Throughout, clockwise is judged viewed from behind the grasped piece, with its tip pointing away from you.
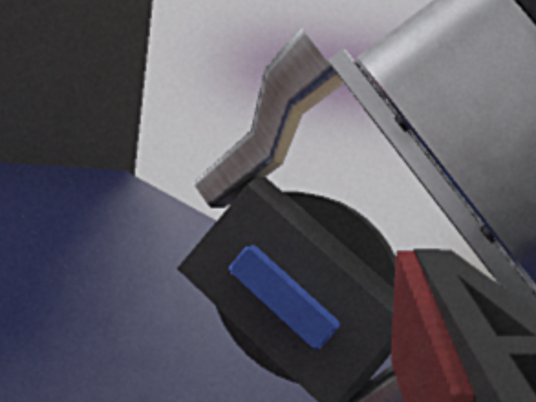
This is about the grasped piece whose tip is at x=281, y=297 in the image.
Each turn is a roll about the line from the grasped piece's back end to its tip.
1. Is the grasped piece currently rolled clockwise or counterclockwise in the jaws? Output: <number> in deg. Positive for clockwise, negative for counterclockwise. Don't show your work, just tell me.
13
